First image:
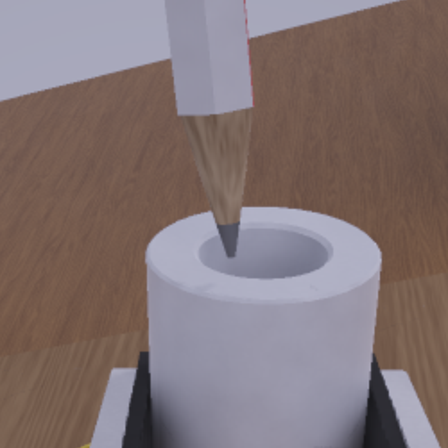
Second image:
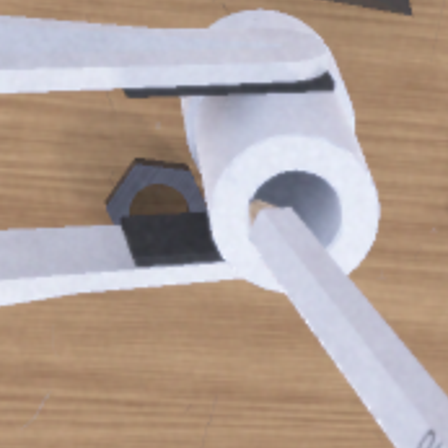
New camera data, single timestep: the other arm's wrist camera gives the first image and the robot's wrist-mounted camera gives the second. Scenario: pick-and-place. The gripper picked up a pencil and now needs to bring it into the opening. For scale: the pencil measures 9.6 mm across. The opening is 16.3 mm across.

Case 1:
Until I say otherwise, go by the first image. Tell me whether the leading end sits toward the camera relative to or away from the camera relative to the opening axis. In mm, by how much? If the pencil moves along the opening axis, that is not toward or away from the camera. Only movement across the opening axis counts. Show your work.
The first image: leading end at [231, 256], opening at [262, 249]
The second image: leading end at [250, 201], opening at [295, 217]
Let g be the gap along the axis, d the offset away from the first image's camera, and s the offset to the right in the first image
s ≈ -3.8 mm
In the first image it looks -1.0 mm out along the axis: 0.92 g + 0.4 d + 0.01 s = -1.0
In the second image it looks -6.6 mm across the axis (right is positive): 0.96 d - 0.29 s = -6.6
Solving: g = 2.4 mm, d = -8.0 mm
=> toward, 8.0 mm

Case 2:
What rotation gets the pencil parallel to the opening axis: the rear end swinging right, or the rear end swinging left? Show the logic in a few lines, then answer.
Leading end at [231, 256]
20 mm back along its center line: [213, 80]
If it were straight, that would be at [233, 84]
The difference has a component of 21.1 px left
At about 9.25 px/mm, that's 21.1 / 9.25 = 2.3 mm
Its rear end leans asin(2.3 / 20) = 7° that way, so its leading end points right
=> right

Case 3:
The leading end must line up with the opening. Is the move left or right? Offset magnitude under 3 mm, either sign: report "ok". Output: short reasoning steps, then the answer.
Leading end at [231, 256], opening at [262, 249]
Gap along the axis ≈ 2.5 mm
Pushed straight in, it lands at [231, 275]
Its miss has a component of 31.2 px left
Scale that way ≈ 8.24 px/mm
Offset = 31.2 / 8.24 = 3.8 mm
=> right

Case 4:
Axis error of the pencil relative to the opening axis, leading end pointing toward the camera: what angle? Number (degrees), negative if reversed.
8
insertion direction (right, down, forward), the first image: [0.01, 0.84, 0.54]
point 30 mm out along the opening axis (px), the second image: [318, 298]
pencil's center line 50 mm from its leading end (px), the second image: [333, 308]
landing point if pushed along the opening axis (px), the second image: [249, 195]

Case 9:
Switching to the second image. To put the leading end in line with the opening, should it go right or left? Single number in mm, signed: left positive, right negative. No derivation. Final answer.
-6.7

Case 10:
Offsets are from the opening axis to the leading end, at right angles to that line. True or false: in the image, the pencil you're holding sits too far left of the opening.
True
